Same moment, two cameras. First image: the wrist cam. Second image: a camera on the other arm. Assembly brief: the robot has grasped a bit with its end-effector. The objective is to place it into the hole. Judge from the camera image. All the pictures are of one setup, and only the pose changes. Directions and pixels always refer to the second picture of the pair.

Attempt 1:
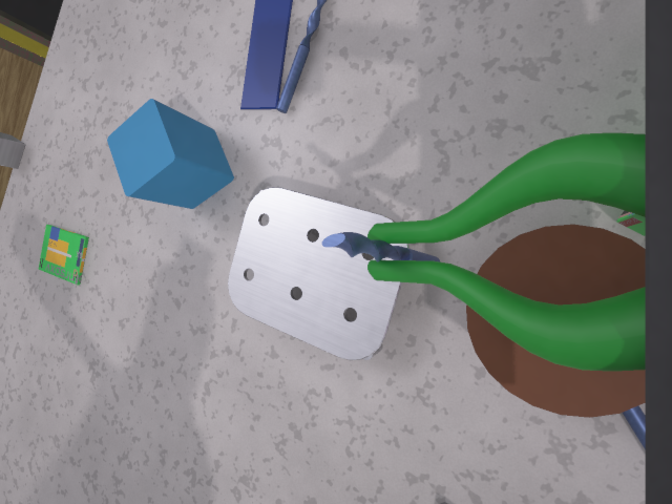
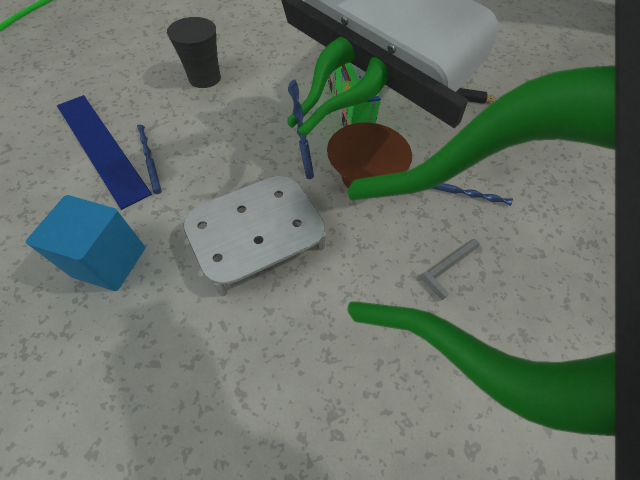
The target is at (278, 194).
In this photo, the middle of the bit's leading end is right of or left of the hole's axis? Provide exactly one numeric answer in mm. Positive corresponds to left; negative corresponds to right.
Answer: -21.8
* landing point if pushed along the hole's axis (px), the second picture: (310, 176)
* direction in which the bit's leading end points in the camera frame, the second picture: [0.10, 0.45, 0.89]

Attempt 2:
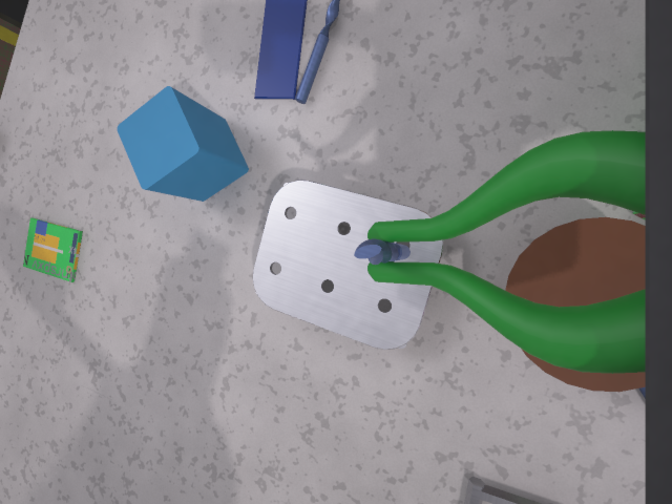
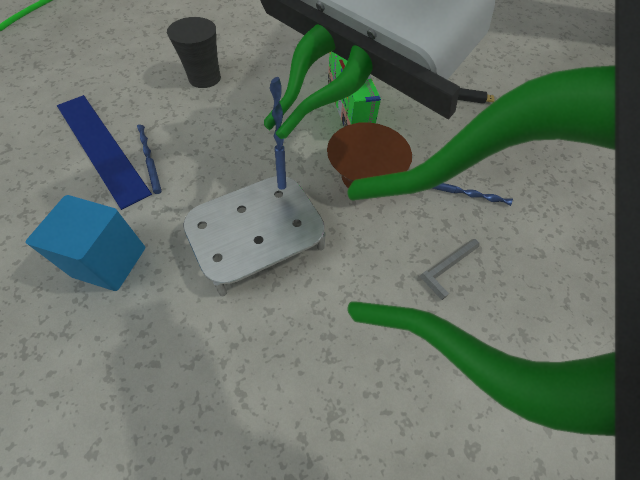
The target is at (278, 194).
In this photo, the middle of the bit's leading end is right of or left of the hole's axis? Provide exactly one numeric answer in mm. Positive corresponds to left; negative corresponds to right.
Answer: -2.7
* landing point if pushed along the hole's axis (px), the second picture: (282, 195)
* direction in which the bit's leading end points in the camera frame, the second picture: [-0.04, 0.52, 0.85]

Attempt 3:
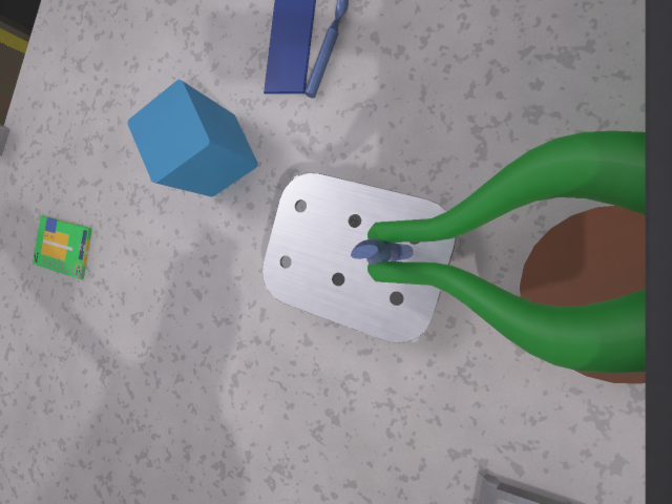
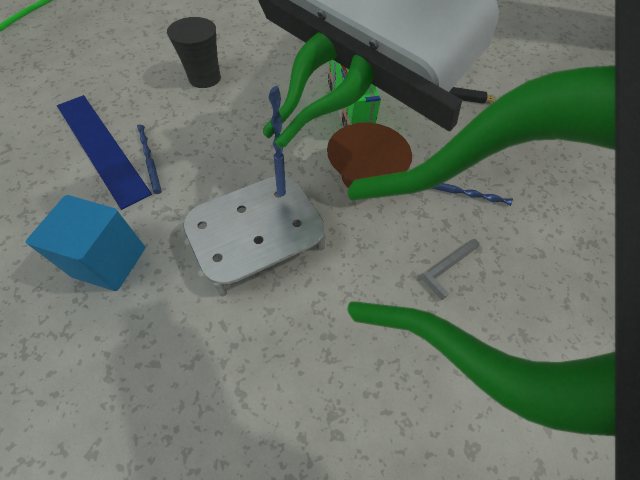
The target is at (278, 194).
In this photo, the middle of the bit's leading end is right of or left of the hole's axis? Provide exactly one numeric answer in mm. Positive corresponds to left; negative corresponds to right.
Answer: -1.8
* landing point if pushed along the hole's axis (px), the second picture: (282, 201)
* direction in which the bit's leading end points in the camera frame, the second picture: [-0.04, 0.50, 0.86]
